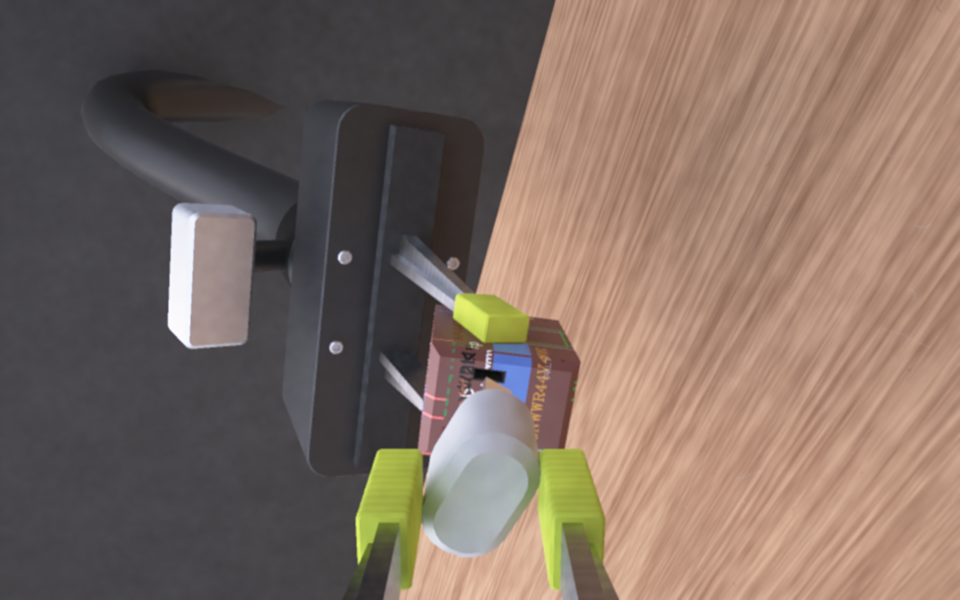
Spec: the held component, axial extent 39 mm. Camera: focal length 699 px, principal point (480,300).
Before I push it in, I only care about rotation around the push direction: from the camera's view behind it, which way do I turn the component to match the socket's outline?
Counterclockwise
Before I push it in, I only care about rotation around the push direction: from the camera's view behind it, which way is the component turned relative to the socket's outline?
Clockwise
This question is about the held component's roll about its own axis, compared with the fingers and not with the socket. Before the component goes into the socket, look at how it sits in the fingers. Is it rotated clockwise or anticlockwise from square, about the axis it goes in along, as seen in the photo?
It's rotated clockwise from square.
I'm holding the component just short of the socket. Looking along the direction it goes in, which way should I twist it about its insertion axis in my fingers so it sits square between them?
Counterclockwise
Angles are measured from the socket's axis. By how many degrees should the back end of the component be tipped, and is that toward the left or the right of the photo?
2.8°, toward the right.
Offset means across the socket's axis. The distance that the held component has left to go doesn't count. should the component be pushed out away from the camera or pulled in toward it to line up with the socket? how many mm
pushed out away from the camera, 6.0 mm
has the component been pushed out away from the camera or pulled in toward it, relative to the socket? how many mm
pulled in toward the camera, 6.0 mm
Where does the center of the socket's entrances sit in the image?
(485,399)
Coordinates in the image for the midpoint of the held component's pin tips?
(482,409)
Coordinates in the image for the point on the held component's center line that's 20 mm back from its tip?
(481,451)
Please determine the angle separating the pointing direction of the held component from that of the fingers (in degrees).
0.9
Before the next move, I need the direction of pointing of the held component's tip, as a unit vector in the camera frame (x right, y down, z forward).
[0.01, -0.25, 0.97]
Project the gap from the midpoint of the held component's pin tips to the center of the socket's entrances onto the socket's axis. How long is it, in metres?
0.0205 m
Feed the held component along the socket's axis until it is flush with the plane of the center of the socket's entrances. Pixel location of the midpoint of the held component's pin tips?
(478,377)
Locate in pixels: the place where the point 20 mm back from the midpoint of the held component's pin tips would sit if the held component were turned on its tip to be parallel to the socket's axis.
(486,450)
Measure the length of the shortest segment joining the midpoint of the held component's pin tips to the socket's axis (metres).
0.0061
